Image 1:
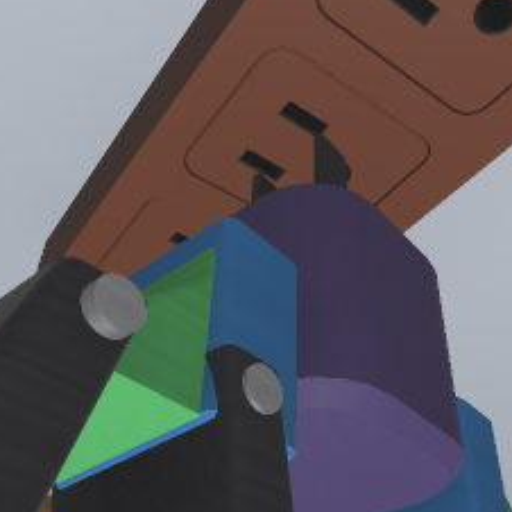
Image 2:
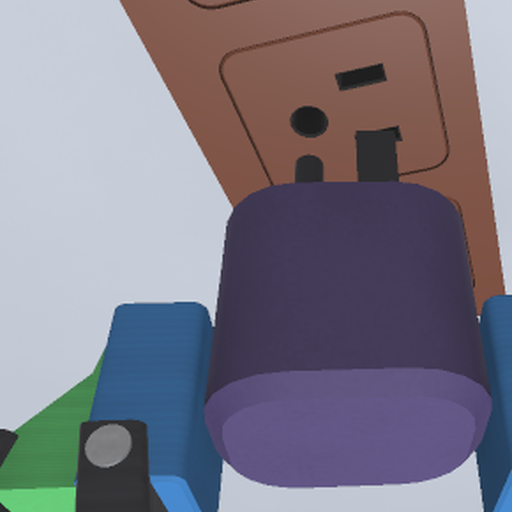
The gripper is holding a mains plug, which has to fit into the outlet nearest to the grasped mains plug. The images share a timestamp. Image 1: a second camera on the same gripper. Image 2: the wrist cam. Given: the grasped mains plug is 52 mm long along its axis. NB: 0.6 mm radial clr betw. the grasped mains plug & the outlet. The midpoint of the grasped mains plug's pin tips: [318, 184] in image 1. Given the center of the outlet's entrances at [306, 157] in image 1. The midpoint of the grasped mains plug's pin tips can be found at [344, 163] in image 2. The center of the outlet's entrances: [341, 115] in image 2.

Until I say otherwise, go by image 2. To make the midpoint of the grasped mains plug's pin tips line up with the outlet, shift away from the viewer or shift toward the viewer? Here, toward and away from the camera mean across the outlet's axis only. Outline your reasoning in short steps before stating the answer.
Image 2: leading end at [344, 163], outlet at [341, 115]
Image 1: leading end at [318, 184], outlet at [306, 157]
Let g be the gap along the axis, d the offset away from image 2's camera, and s the offset to the right in image 2
s ≈ 0.4 mm
In image 2 it looks 7.9 mm out along the axis: 0.58 g + 0.82 d = 7.9
In image 1 it looks 4.3 mm out along the axis: 0.66 g - 0.49 d - 0.58 s = 4.3
Solving: g = 9.2 mm, d = 3.1 mm
Final answer: Toward
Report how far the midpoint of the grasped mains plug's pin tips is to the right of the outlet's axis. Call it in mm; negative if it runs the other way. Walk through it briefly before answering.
Leading end at [344, 163], outlet at [341, 115]
Gap along the axis ≈ 9.2 mm
Pushed straight in, it lands at [343, 129]
Its miss has a component of 2.4 px to the right
Scale that way ≈ 5.67 px/mm
Offset = 2.4 / 5.67 = 0.4 mm
Final answer: 0.4
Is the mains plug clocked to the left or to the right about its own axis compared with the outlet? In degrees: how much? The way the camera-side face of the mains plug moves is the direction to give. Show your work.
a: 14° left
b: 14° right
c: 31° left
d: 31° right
Across its leading end, its midline runs from [295, 163] to [392, 162]
Matched to the outlet, that would run from [298, 172] to [391, 153]
So it's rolled about 14° to the right
Final answer: b
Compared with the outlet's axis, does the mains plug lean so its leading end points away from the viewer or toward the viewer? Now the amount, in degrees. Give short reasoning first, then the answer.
Leading end at [344, 163]
50 mm back along its center line: [350, 431]
If it were straight, that would be at [346, 424]
The difference has a component of 7.1 px away from the viewer
At about 3.94 px/mm, that's 7.1 / 3.94 = 1.8 mm
Its back end leans asin(1.8 / 50) = 2° that way, so its leading end points toward the viewer
Final answer: Toward, 2°
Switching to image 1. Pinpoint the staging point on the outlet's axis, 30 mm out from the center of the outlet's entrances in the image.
[303, 291]
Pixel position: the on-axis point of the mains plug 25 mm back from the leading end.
[321, 301]
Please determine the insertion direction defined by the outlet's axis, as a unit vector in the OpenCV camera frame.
[-0.03, -0.81, 0.58]
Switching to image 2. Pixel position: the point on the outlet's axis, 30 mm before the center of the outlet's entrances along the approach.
[342, 237]
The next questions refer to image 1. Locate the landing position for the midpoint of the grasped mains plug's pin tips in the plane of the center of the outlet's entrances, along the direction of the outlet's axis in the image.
[319, 148]
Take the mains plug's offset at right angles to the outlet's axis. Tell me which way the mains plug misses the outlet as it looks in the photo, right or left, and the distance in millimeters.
Right, 2.2 millimeters
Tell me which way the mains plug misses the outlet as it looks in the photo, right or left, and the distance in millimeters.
Right, 2.2 millimeters
